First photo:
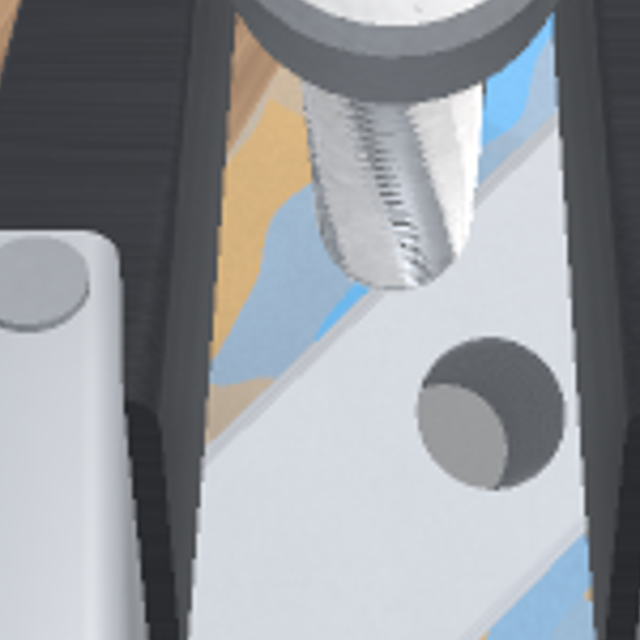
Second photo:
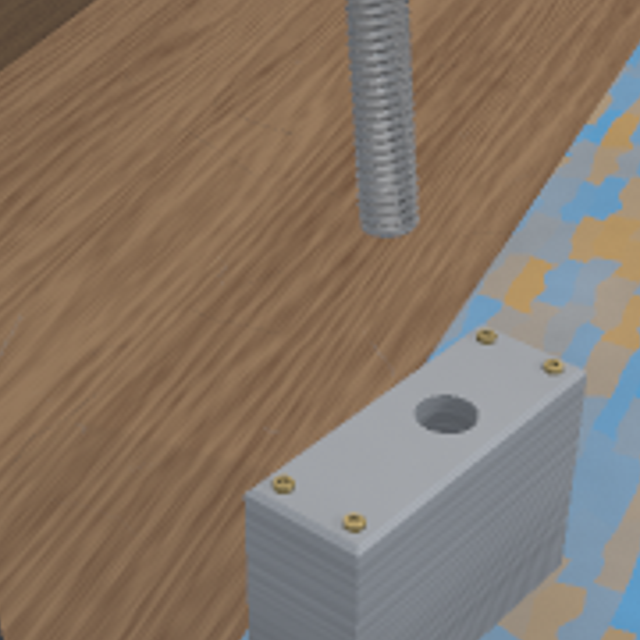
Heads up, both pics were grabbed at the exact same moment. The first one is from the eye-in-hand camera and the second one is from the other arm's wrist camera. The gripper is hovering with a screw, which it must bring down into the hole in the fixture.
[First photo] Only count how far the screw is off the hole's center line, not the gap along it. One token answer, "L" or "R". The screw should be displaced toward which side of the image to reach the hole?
R
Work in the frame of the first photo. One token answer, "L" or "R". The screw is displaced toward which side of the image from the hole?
L
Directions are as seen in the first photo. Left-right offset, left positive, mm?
11.7 mm
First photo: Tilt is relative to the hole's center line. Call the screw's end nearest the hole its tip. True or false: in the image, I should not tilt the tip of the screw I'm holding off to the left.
False
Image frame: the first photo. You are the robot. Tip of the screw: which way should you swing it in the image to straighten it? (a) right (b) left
b
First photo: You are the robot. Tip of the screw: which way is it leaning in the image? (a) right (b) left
a
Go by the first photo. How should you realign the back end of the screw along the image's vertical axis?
Tilt it down
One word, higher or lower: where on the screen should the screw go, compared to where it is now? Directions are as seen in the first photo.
lower
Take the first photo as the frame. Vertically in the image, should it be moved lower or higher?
Lower
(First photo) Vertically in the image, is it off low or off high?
High
